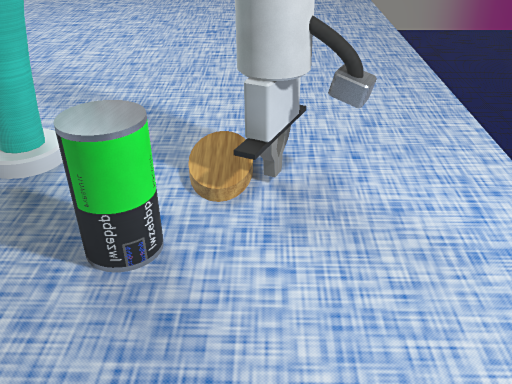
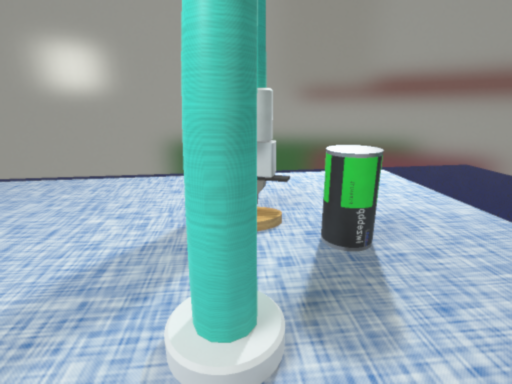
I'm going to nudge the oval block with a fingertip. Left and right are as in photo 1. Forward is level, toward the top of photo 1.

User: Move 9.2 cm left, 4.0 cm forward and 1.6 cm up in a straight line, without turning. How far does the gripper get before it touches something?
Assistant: About 1.6 cm
